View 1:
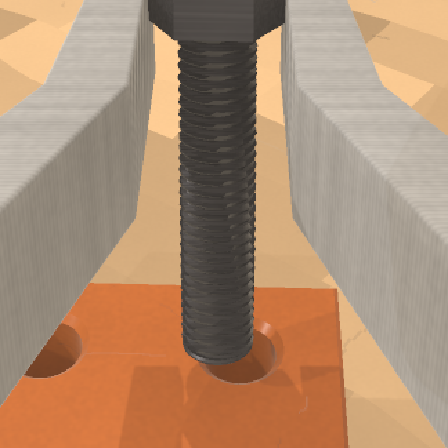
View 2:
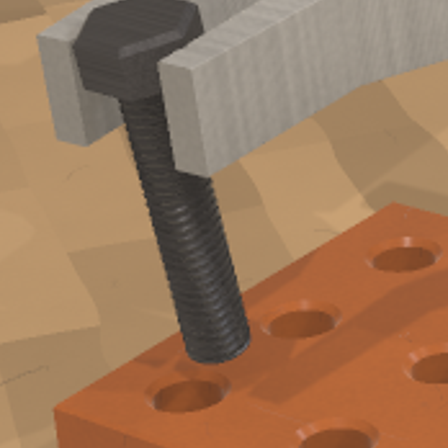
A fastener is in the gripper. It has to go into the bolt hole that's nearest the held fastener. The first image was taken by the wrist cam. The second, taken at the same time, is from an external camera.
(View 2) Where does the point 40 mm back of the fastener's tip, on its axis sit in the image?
(143, 55)

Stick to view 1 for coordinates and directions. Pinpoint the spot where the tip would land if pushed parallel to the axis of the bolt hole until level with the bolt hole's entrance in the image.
(218, 373)

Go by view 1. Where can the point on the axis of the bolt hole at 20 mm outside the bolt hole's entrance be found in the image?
(240, 216)

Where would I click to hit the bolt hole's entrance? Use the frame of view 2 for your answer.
(187, 390)

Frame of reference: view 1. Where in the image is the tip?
(217, 343)

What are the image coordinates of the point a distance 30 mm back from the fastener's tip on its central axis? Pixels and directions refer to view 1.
(217, 95)

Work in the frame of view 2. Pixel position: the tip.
(219, 345)

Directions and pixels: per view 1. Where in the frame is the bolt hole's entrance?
(239, 348)

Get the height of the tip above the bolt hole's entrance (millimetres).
4.9 mm

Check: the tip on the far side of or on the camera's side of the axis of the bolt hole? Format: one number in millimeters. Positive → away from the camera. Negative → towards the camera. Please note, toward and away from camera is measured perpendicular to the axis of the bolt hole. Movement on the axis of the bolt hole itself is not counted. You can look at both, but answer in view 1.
-3.6

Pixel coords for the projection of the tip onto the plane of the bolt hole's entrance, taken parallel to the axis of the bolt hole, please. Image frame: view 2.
(223, 382)

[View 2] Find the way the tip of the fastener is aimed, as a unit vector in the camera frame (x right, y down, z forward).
[0.12, 0.85, 0.51]

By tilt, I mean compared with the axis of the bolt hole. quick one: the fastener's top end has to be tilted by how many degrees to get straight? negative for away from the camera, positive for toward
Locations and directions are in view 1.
+10°

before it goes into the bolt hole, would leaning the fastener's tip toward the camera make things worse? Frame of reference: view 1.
yes

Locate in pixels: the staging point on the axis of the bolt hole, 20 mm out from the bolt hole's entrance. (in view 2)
(169, 238)

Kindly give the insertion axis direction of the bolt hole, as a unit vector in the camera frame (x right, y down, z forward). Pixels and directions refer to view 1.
[0.00, 0.85, 0.52]

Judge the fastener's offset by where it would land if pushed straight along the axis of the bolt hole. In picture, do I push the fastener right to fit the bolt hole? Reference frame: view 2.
No

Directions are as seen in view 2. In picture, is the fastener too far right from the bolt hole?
Yes
